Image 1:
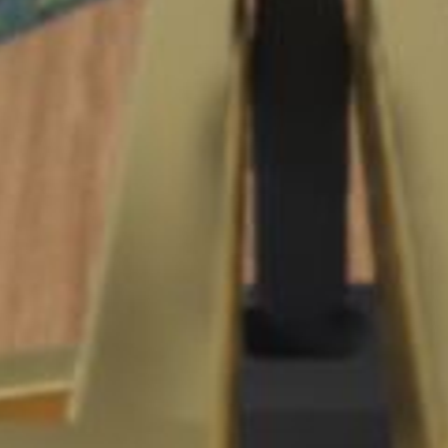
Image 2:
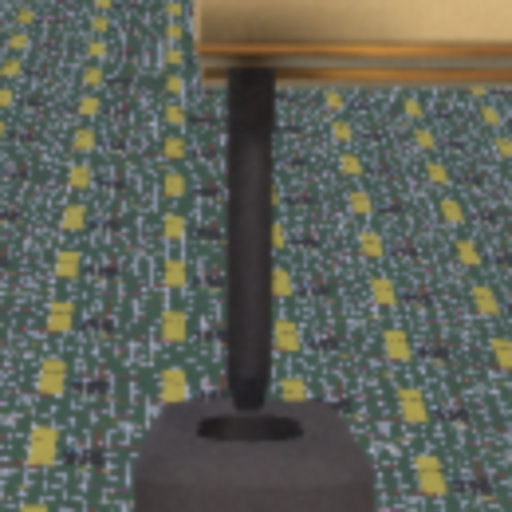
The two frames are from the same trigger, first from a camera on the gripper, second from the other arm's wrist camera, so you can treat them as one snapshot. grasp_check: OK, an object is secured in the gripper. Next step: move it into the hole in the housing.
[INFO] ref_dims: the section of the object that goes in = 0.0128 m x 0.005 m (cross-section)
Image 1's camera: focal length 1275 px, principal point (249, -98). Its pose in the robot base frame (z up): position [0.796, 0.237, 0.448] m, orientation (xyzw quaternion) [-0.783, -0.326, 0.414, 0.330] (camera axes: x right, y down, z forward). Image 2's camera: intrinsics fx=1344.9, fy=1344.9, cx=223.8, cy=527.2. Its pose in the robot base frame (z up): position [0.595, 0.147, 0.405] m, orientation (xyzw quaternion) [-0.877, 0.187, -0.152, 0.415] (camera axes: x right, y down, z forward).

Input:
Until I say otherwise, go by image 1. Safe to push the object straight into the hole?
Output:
Yes. It's lined up and straight, so guide it straight in.
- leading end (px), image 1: (301, 315)
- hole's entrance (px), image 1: (301, 330)
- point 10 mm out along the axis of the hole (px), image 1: (300, 270)
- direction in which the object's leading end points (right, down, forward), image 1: [0.02, 0.92, 0.38]
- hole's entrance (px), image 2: (249, 427)
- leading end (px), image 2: (247, 406)
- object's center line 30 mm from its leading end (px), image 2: (250, 123)
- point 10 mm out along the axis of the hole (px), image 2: (250, 337)
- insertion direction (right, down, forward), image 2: [0.00, 0.97, 0.23]
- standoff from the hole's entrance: 2 mm
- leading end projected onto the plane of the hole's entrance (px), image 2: (247, 427)
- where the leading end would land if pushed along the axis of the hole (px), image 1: (301, 329)

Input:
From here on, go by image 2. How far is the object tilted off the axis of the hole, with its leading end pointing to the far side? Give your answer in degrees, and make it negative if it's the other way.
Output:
0
